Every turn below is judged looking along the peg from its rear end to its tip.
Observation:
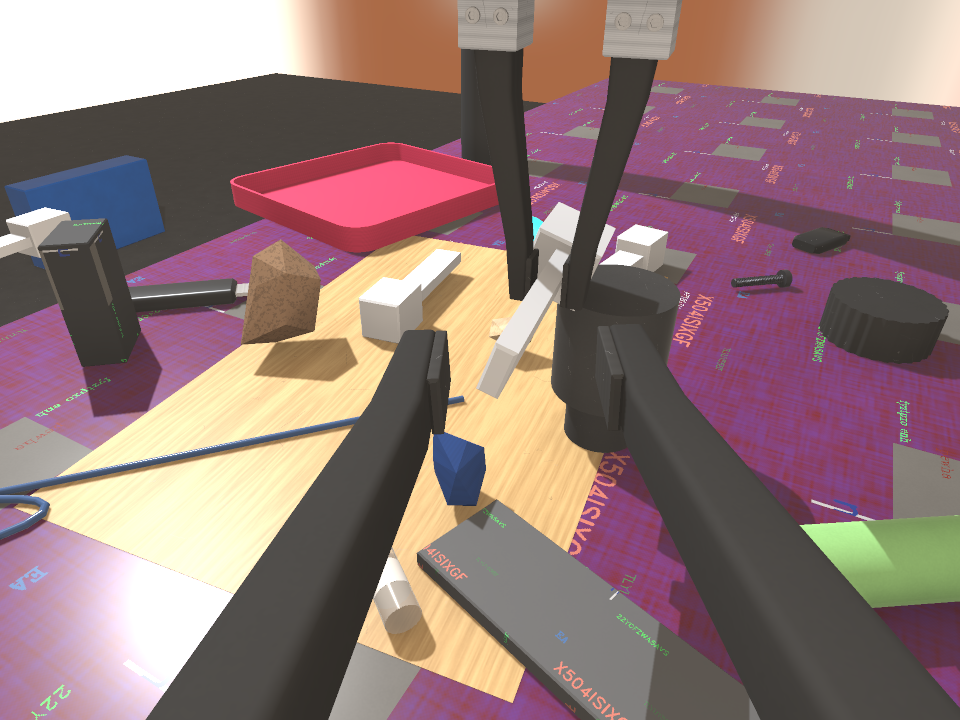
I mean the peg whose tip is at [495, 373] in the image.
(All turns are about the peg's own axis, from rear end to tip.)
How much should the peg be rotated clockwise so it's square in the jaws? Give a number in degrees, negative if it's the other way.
19
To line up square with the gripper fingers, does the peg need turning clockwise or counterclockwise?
clockwise
